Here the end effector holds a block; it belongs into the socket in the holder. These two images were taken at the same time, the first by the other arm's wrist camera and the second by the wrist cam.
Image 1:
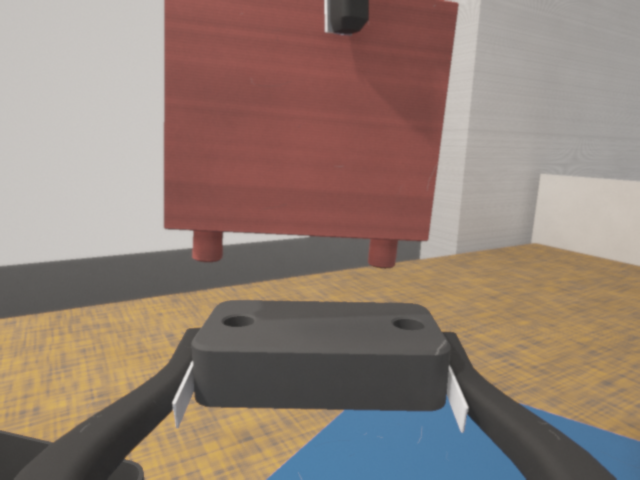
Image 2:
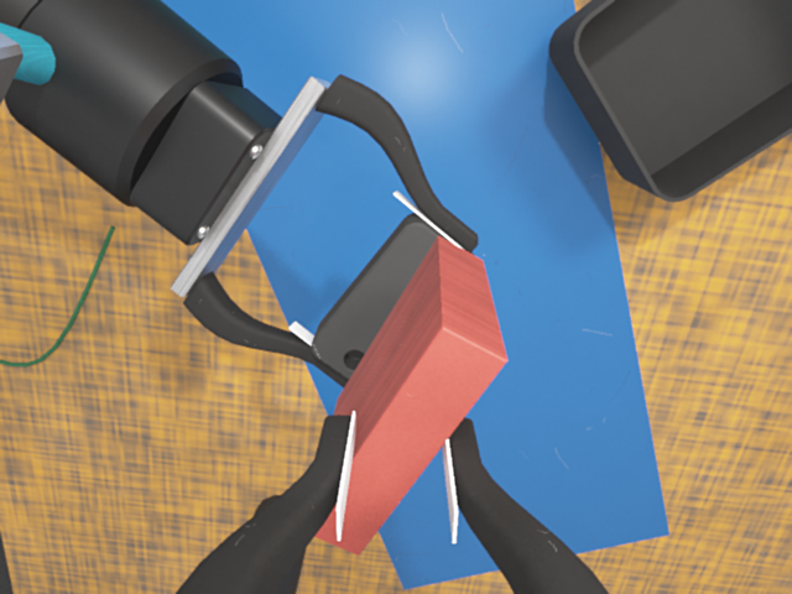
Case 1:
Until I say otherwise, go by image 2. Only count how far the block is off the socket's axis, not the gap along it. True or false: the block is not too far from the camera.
True
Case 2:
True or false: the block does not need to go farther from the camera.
False
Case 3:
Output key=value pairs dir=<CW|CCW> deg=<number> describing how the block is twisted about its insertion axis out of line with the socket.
dir=CCW deg=9
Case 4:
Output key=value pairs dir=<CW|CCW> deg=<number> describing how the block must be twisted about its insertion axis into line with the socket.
dir=CW deg=9
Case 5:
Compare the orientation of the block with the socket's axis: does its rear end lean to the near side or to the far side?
far side
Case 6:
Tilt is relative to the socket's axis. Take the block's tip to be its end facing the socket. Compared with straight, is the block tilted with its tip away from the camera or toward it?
It's tilted with its tip toward the camera.
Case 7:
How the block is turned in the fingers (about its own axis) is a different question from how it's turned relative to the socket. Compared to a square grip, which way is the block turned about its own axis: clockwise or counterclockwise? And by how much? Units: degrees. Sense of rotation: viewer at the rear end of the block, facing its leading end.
28 deg clockwise
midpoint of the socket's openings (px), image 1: (323, 321)
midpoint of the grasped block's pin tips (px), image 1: (297, 262)
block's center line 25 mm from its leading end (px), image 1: (303, 167)
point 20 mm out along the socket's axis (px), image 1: (324, 250)
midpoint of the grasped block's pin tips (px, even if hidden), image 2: (406, 320)
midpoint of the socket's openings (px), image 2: (393, 316)
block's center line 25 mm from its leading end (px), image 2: (403, 360)
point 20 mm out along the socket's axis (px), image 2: (391, 340)
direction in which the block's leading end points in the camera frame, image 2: [0.05, -0.44, 0.90]
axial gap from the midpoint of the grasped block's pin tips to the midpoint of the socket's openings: 16.6 mm
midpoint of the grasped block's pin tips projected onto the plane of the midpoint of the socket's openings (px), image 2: (407, 302)
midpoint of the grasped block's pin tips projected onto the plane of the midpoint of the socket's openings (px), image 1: (297, 320)
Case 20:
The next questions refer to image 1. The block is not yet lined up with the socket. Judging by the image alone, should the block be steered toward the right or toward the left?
Toward the right
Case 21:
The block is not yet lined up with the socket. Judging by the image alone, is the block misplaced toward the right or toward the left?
Toward the left
